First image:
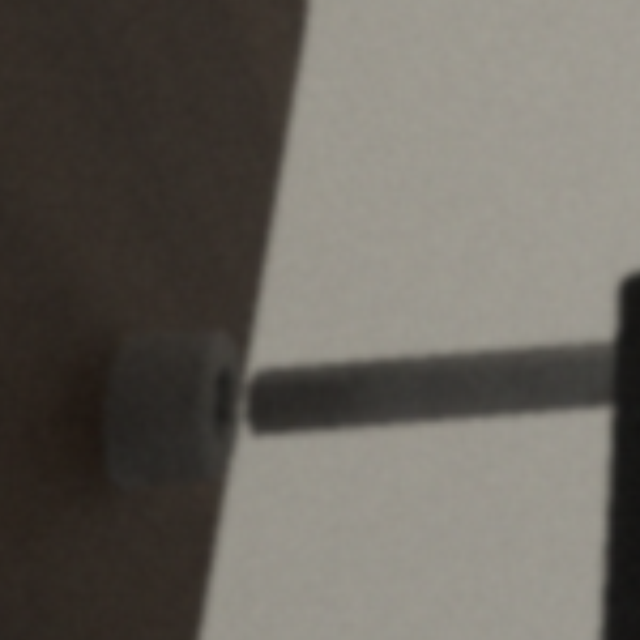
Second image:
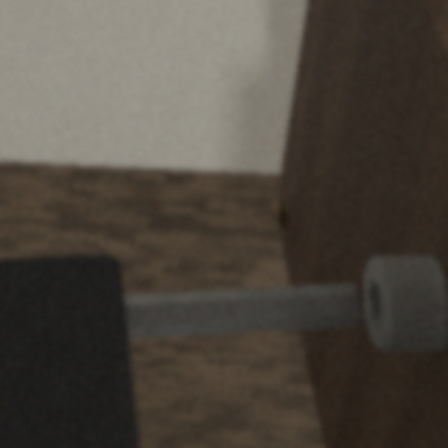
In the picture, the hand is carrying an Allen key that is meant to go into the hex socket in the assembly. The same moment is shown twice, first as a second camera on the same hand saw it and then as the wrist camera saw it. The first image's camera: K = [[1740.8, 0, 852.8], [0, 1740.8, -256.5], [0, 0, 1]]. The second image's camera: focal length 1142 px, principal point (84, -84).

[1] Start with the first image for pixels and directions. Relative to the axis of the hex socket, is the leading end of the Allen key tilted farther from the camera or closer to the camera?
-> farther

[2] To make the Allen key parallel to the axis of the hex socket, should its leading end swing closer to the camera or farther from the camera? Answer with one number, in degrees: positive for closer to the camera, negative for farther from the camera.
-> 2

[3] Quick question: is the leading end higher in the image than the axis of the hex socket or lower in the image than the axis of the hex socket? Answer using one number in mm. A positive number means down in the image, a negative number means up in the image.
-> 0.1

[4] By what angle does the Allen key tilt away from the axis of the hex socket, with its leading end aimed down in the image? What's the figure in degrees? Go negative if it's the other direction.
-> 0

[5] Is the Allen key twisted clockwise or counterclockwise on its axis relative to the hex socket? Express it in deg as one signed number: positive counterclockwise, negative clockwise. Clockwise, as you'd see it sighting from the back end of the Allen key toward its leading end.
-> -4

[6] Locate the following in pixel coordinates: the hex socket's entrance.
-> (224, 403)

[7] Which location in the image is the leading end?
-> (252, 402)

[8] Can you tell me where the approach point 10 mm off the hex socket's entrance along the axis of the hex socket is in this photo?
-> (391, 391)

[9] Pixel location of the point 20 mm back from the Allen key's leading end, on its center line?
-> (581, 375)

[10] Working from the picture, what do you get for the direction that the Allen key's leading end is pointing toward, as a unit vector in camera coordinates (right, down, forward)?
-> [-1.00, 0.06, -0.05]

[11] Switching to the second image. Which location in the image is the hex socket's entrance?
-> (374, 303)

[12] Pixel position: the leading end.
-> (357, 304)

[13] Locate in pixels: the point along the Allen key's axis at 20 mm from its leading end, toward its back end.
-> (147, 315)

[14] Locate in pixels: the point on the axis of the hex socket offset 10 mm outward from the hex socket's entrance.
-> (270, 305)

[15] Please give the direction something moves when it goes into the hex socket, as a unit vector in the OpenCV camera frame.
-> [1.00, -0.01, 0.03]

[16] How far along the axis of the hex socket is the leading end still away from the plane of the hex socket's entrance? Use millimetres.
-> 1.6 mm

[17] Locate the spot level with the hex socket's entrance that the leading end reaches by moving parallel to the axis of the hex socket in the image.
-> (375, 304)

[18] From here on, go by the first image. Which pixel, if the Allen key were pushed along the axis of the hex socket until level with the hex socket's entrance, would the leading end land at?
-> (224, 405)
